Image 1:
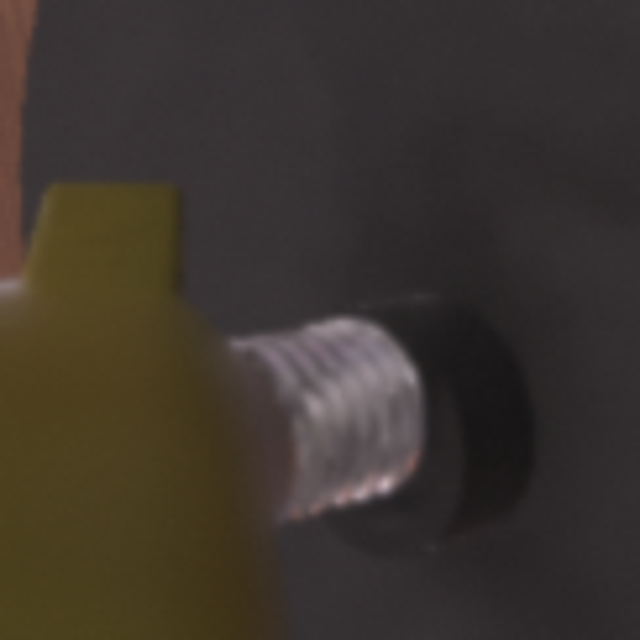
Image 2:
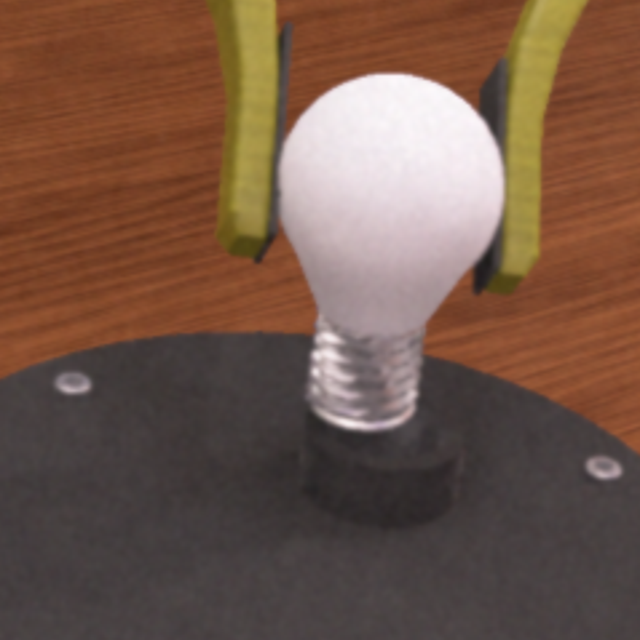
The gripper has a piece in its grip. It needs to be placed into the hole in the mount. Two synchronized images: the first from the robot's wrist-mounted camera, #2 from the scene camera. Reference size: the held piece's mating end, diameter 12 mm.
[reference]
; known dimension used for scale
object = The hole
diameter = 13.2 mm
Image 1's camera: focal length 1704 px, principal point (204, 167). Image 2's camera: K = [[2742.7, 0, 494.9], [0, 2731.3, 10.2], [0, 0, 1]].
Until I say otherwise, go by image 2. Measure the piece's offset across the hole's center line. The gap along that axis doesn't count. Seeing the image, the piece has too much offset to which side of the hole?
The left
